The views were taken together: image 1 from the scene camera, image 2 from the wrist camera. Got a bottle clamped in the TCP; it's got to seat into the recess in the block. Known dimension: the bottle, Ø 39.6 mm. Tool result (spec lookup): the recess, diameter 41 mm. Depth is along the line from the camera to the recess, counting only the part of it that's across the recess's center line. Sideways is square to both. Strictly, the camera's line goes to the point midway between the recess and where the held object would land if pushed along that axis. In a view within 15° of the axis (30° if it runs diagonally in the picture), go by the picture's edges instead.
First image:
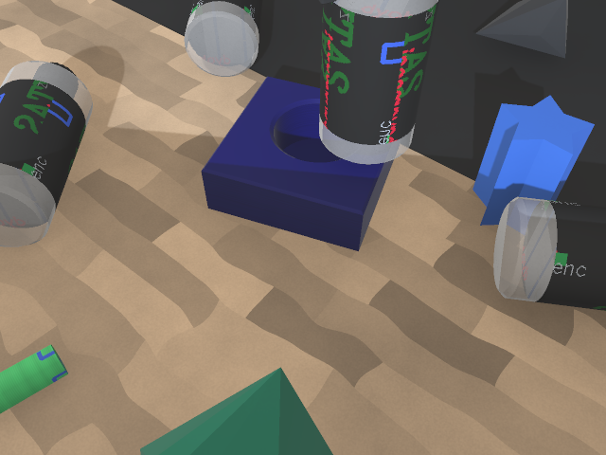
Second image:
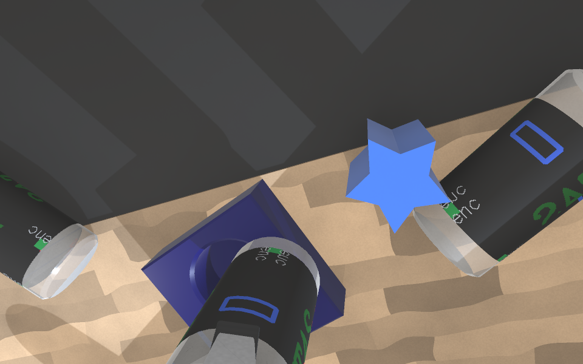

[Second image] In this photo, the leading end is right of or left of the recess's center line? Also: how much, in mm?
Right, 16.1 mm
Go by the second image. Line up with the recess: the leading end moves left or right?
Left
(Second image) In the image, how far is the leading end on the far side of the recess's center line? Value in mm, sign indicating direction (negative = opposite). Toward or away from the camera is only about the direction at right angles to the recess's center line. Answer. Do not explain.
-17.3
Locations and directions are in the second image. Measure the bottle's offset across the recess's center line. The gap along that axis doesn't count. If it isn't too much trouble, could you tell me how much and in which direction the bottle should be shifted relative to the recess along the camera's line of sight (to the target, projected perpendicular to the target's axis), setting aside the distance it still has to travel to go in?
17.3 mm away from the camera
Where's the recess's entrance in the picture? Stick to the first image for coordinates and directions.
[318, 128]
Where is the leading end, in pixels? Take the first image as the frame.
[365, 135]
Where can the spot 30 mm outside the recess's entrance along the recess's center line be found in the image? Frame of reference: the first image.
[320, 71]
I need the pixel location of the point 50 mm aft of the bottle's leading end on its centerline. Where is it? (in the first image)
[377, 27]
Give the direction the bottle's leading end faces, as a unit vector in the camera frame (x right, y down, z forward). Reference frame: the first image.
[-0.02, 0.64, 0.77]
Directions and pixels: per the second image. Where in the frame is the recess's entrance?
[234, 281]
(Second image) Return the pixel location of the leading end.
[275, 276]
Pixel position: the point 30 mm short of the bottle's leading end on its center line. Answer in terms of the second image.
[259, 316]
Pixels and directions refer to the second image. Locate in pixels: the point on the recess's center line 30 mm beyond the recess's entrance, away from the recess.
[212, 318]
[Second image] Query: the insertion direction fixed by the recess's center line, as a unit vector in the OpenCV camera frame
[0.17, -0.29, 0.94]
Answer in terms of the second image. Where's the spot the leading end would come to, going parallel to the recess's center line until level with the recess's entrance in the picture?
[279, 267]
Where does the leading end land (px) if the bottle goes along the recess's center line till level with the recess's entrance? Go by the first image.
[363, 149]
